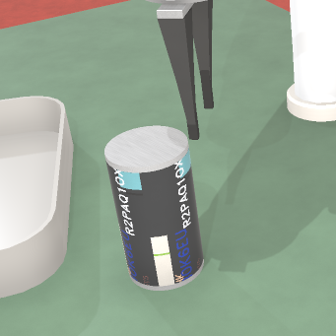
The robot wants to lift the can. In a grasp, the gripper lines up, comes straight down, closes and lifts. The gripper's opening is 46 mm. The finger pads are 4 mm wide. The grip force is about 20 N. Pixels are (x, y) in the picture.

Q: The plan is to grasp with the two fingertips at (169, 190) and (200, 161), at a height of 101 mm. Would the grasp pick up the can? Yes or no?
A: No
